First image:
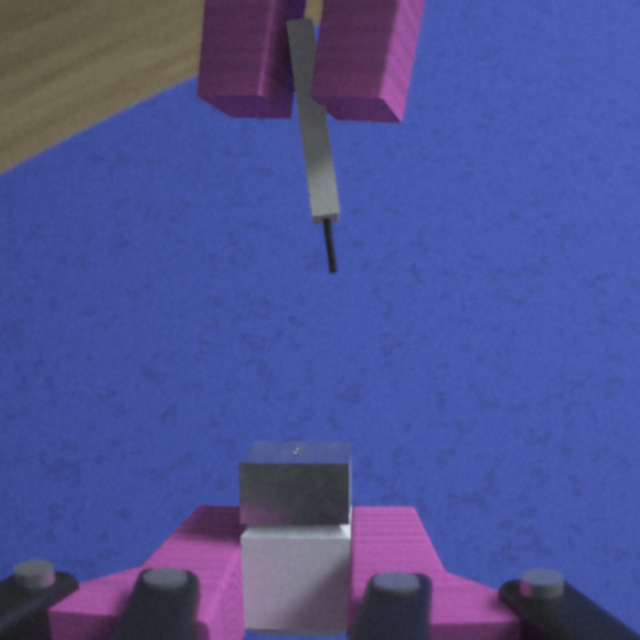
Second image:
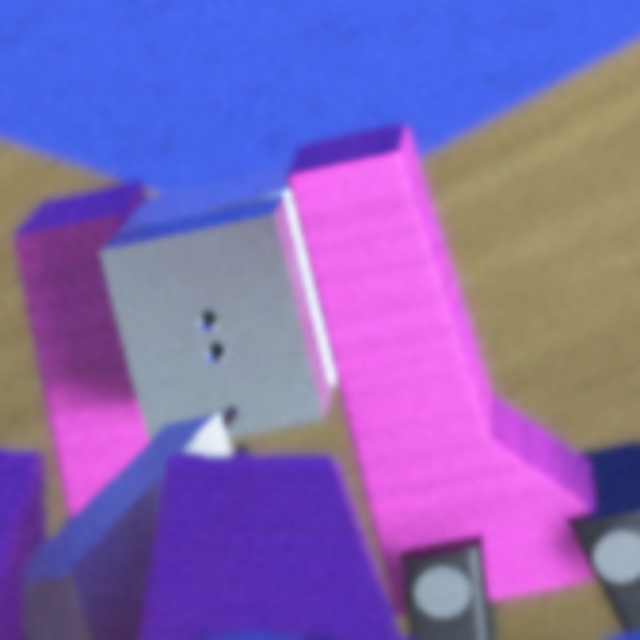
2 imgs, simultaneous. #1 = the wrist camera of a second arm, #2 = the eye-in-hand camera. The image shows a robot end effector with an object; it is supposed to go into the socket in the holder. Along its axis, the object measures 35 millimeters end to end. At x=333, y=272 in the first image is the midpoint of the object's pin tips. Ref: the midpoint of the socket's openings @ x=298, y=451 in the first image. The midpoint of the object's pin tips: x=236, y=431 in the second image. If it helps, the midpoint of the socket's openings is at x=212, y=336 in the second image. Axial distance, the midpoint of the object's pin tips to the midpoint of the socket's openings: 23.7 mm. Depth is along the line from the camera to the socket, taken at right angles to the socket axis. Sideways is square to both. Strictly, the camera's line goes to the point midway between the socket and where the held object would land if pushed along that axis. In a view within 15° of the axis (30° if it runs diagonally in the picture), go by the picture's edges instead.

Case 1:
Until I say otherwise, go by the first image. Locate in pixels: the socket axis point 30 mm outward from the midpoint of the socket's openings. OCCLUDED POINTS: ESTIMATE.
x=298, y=225
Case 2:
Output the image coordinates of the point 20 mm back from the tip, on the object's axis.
x=313, y=125
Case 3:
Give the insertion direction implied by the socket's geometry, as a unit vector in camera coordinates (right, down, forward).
[0.00, 1.00, 0.08]
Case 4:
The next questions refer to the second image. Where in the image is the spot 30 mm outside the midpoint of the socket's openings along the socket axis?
x=146, y=456
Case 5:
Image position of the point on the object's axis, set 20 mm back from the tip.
x=143, y=535
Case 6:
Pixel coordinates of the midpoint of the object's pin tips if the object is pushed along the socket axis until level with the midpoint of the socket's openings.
x=275, y=339
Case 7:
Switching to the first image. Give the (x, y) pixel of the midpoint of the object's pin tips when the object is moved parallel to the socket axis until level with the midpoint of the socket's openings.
x=333, y=453
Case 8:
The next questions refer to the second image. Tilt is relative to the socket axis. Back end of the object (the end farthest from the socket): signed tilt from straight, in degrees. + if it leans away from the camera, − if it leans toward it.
4°
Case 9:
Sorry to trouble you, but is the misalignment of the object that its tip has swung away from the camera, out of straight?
No
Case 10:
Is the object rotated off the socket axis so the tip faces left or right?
Right
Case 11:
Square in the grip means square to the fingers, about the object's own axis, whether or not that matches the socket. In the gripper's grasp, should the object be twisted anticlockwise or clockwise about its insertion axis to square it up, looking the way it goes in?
Clockwise
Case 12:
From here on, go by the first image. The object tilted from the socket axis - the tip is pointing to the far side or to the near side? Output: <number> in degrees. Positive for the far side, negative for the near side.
-2
